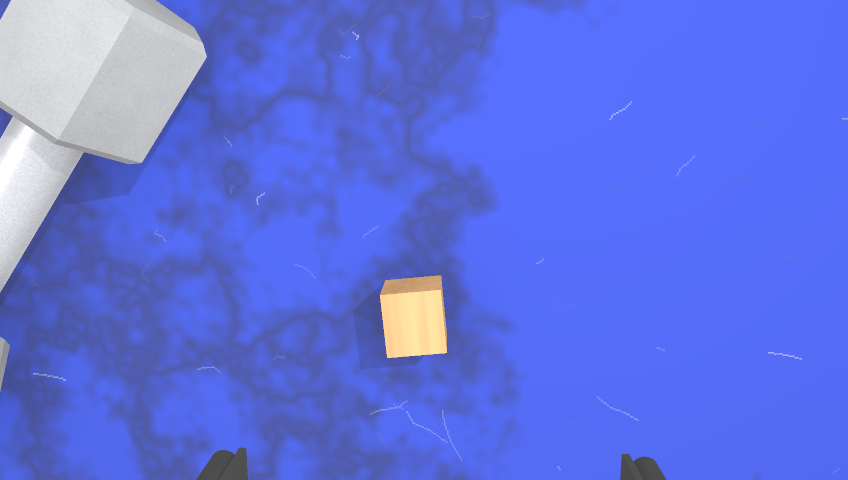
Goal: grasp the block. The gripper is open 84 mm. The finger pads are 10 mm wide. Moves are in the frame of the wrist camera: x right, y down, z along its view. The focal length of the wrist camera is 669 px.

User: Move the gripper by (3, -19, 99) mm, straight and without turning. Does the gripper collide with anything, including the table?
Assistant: No
